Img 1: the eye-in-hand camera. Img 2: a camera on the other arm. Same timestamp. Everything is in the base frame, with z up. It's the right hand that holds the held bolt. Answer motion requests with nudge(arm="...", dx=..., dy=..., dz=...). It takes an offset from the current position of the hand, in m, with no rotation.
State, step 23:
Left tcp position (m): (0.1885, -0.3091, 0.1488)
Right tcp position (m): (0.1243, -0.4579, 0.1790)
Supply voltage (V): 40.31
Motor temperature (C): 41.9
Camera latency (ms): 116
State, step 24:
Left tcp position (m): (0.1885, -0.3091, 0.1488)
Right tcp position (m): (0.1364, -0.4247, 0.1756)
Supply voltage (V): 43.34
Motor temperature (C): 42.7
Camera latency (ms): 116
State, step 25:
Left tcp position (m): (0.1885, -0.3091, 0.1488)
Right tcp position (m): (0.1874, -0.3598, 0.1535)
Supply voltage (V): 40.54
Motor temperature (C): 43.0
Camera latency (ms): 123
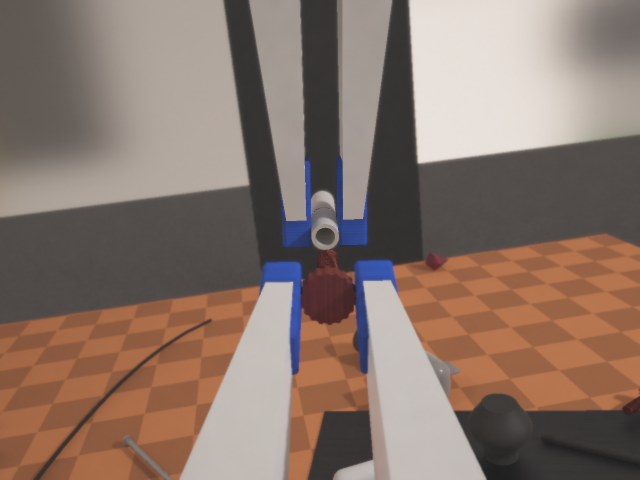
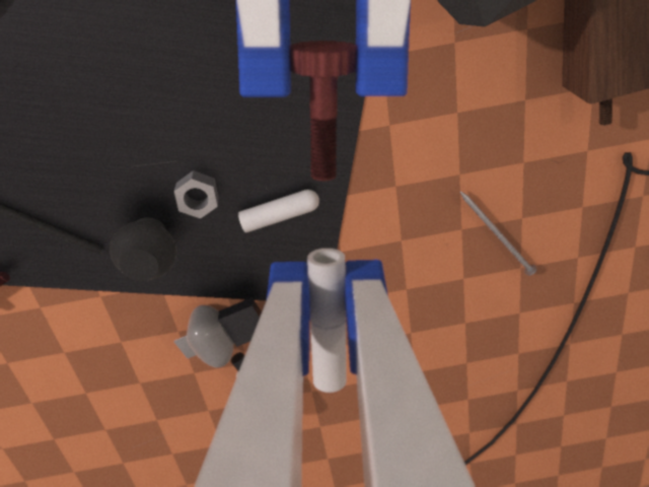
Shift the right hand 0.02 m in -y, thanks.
nudge(arm="right", dx=0.0000, dy=-0.0200, dz=0.0000)

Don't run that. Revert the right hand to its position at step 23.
nudge(arm="right", dx=-0.0631, dy=-0.0981, dz=0.0255)

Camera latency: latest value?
123 ms
